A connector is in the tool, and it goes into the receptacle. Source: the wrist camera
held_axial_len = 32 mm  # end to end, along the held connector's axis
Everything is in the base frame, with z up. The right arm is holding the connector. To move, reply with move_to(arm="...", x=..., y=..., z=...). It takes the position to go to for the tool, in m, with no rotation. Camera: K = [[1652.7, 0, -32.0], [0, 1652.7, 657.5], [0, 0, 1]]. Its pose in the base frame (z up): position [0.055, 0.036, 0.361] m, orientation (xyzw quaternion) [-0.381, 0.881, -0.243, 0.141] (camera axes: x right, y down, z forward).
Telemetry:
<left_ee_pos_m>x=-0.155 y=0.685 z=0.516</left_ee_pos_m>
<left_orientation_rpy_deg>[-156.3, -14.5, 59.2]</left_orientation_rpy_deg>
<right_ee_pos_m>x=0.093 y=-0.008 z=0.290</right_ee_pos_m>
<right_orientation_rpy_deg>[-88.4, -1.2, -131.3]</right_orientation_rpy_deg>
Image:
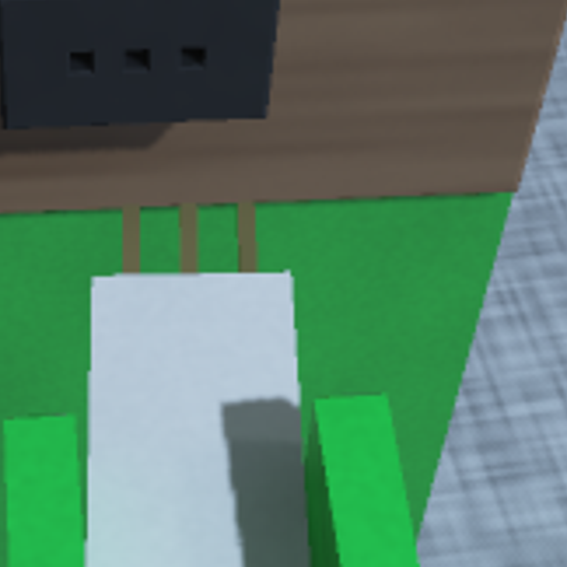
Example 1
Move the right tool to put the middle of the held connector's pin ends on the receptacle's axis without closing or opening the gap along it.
move_to(arm="right", x=0.095, y=-0.006, z=0.294)
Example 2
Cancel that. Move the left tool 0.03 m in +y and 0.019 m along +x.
move_to(arm="left", x=-0.136, y=0.715, z=0.516)
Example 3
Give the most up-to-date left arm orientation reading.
[-156.3, -14.5, 59.2]
